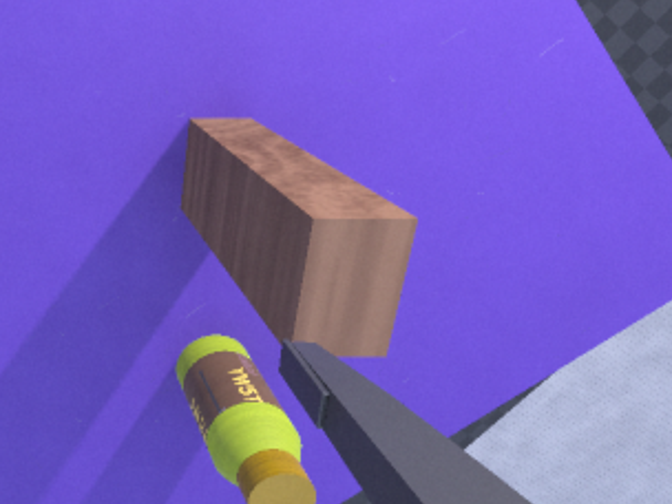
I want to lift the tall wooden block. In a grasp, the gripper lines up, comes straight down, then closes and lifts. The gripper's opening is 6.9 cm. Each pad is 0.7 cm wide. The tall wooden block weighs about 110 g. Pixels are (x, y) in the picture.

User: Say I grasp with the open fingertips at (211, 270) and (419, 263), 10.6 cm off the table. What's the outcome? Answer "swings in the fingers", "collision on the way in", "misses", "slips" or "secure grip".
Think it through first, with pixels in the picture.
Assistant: Way in: clear.
The fingers overlap it by 2.3 cm from their tips.
Width at the pads: 2.9 cm
Once gripped, the pads press on it head-on.
Weight: about 110 g
Center of mass: (266, 212), 0.4 cm horizontally from the middle of where it's gripped
The pads can hold that.
Answer: secure grip
